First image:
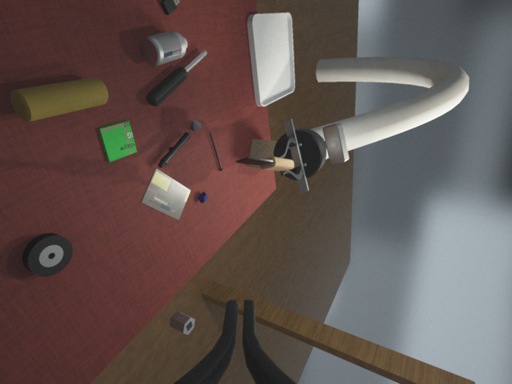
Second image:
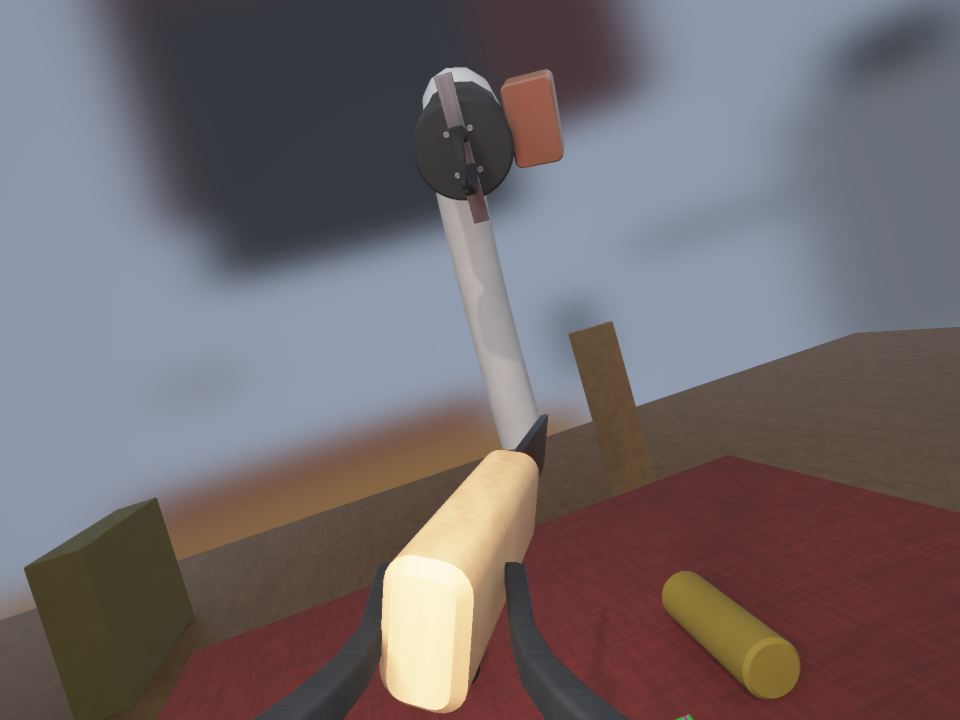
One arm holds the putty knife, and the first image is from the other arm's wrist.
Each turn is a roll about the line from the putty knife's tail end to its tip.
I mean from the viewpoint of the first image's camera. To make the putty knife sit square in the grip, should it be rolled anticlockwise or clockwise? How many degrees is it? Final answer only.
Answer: clockwise, 4°
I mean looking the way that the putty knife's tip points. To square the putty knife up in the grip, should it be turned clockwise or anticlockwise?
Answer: anticlockwise
